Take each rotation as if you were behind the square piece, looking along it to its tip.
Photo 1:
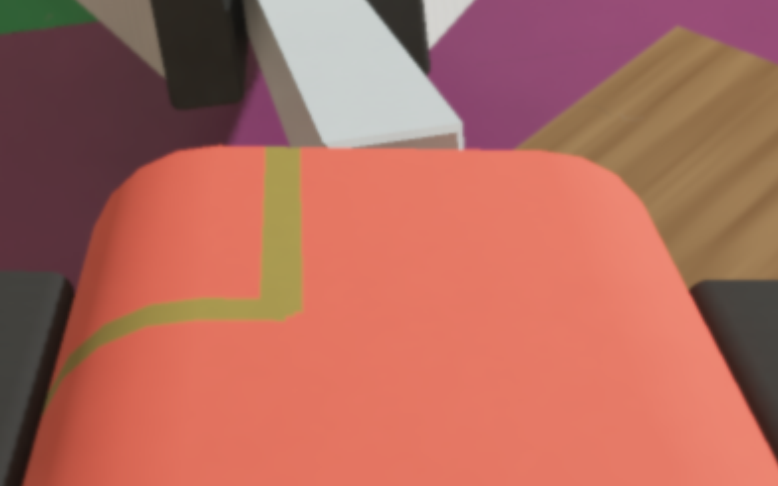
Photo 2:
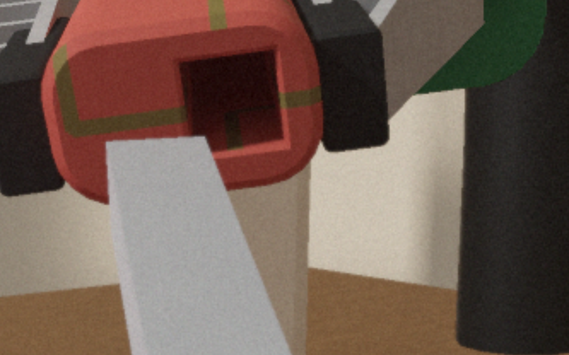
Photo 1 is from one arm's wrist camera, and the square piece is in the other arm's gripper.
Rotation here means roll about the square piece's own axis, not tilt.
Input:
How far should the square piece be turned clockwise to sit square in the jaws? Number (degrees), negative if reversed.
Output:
1.8
